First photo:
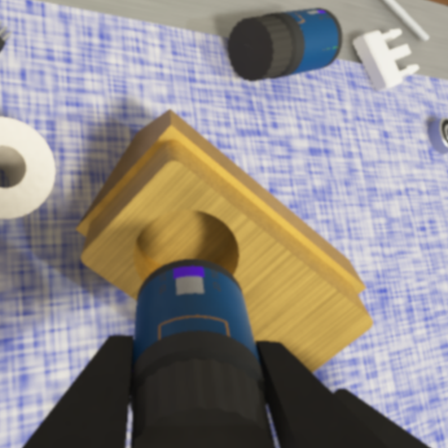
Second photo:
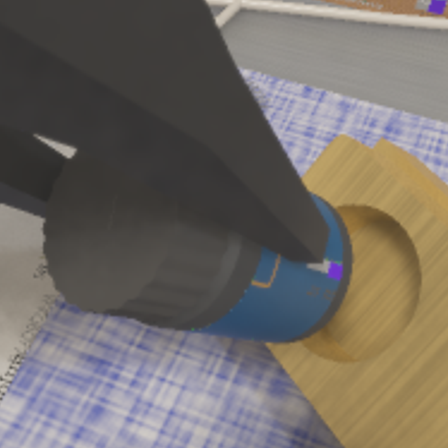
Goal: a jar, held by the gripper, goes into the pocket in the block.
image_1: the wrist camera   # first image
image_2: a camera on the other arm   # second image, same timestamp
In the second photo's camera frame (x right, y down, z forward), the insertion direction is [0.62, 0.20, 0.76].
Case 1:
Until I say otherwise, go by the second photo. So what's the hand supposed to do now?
It's lined up and straight, so guide it straight in.
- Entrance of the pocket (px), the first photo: (186, 256)
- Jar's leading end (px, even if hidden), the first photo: (189, 299)
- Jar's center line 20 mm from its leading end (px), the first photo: (193, 351)
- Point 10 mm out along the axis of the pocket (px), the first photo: (187, 274)
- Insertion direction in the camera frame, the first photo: [0.02, -0.40, 0.92]
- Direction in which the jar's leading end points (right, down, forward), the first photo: [0.02, -0.40, 0.92]
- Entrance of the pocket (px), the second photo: (346, 282)
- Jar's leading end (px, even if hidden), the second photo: (289, 266)
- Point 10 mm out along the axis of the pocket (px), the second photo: (322, 275)
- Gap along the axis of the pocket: 22.1 mm
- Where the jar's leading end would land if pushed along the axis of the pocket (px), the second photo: (346, 282)
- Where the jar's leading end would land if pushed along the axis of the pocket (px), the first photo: (186, 256)
